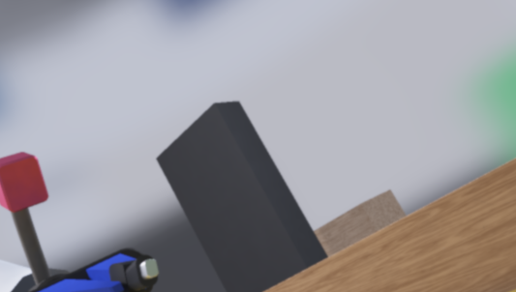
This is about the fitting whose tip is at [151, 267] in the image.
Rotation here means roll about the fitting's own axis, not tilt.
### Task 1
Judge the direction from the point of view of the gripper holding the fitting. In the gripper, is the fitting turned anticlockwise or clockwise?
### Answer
Anticlockwise
